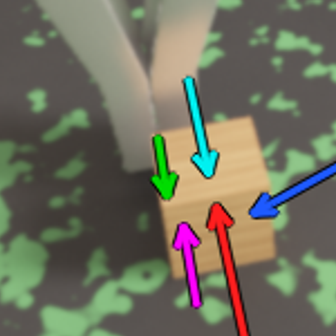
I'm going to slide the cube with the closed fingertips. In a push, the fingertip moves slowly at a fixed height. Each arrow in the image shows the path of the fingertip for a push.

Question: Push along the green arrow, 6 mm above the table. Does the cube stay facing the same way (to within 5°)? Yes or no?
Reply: No
